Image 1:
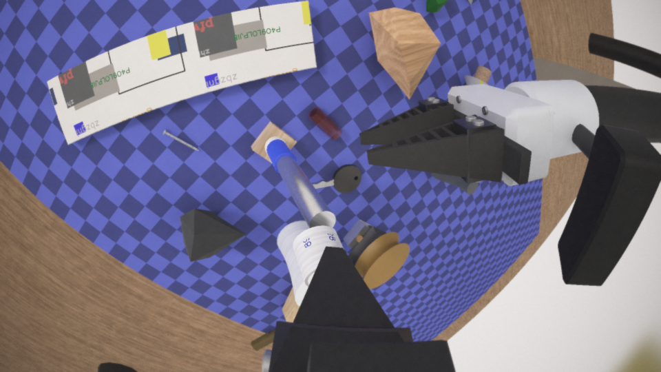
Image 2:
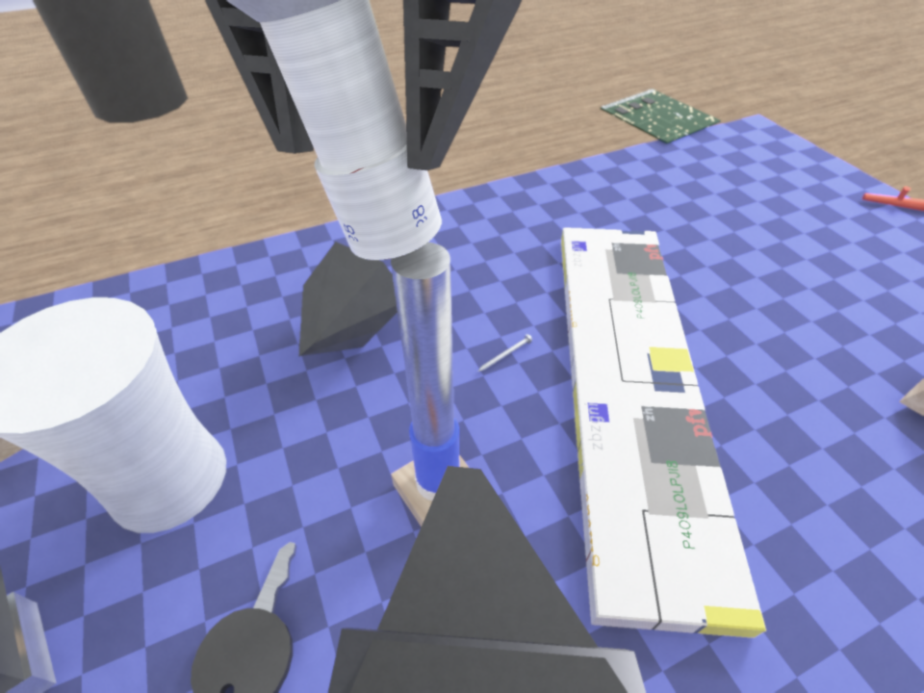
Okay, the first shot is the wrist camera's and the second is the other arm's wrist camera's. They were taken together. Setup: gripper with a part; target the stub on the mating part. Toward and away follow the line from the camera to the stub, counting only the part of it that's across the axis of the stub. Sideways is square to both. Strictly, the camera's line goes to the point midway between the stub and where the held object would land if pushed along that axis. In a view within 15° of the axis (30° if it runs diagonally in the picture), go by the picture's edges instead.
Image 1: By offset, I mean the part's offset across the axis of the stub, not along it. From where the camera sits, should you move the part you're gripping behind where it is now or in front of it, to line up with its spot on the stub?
In front
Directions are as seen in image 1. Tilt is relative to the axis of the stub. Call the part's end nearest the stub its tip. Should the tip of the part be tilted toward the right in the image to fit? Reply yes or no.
no
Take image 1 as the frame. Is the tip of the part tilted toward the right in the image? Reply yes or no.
yes
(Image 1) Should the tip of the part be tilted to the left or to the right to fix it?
The tip should be tilted to the left.
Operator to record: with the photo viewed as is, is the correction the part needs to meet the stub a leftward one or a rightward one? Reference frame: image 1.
Rightward
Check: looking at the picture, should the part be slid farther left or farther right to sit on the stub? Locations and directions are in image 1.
Farther right
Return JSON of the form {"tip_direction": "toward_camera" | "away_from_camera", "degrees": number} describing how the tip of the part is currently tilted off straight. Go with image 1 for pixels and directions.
{"tip_direction": "toward_camera", "degrees": 11.8}
